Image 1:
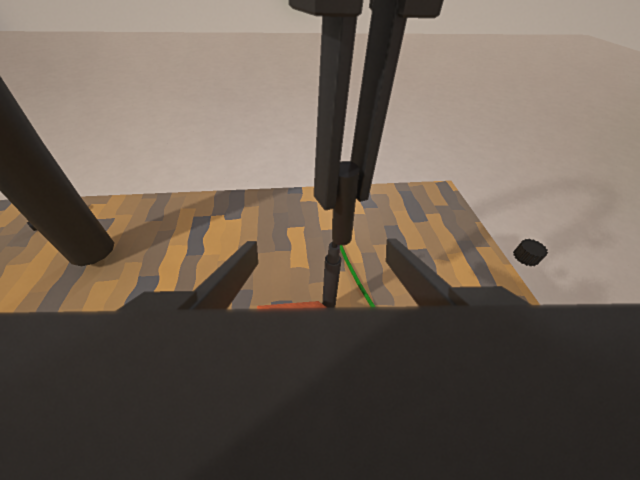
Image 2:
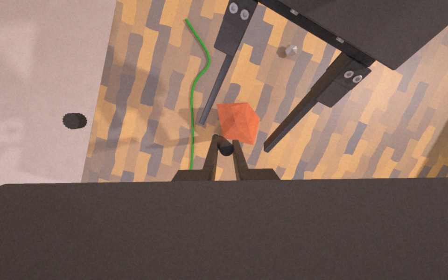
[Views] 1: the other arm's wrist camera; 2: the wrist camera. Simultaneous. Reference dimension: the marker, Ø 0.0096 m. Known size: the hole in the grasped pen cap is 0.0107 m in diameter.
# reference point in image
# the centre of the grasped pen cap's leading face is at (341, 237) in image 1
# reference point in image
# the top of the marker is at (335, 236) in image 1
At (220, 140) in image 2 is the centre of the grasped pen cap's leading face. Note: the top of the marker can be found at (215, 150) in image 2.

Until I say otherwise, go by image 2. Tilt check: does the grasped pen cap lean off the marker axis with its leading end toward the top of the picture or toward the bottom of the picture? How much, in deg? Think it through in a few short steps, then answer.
Leading end at (220, 140)
50 mm back along its center line: (226, 148)
If it were straight, that would be at (221, 151)
The difference has a component of 3.2 px toward the top of the picture
At about 1.08 px/mm, that's 3.2 / 1.08 = 3.0 mm
Its rear end leans asin(3.0 / 50) = 3° that way, so its leading end points toward the bottom of the picture
Answer: down, 3 deg

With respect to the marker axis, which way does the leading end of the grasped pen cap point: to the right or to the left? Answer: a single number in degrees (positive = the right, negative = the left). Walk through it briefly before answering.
Leading end at (220, 140)
50 mm back along its center line: (226, 148)
If it were straight, that would be at (221, 151)
The difference has a component of 4.5 px to the right
At about 1.11 px/mm, that's 4.5 / 1.11 = 4.1 mm
Its rear end leans asin(4.1 / 50) = 5° that way, so its leading end points to the left
Answer: -5

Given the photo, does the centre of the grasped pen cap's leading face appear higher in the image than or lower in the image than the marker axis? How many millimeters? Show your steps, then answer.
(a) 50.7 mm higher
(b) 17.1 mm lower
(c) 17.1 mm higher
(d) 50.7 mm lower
Leading end at (220, 140), marker at (215, 150)
Gap along the axis ≈ 17.1 mm
Pushed straight on, it lands at (219, 138)
Its miss has a component of 12.8 px toward the top of the picture
Scale that way ≈ 0.75 px/mm
Offset = 12.8 / 0.75 = 17.1 mm
Answer: c

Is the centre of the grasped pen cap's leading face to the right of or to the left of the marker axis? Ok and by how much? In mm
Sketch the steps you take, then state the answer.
Leading end at (220, 140), marker at (215, 150)
Gap along the axis ≈ 17.1 mm
Pushed straight on, it lands at (219, 138)
Its miss has a component of 4.0 px to the right
Scale that way ≈ 0.77 px/mm
Offset = 4.0 / 0.77 = 5.2 mm
Answer: right, 5.2 mm

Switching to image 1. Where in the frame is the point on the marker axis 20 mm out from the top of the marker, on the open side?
(337, 215)

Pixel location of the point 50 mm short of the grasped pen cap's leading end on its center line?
(345, 175)

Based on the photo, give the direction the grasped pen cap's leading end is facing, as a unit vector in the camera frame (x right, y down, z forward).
[0.02, 0.61, 0.79]

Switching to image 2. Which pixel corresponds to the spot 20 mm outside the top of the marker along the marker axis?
(215, 155)

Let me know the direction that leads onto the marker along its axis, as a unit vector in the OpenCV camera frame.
[-0.05, -0.19, 0.98]

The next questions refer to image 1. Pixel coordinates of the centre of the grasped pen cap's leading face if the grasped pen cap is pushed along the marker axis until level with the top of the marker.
(339, 255)

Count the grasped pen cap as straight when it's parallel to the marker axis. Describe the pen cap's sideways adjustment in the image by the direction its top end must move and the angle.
Right, 2°
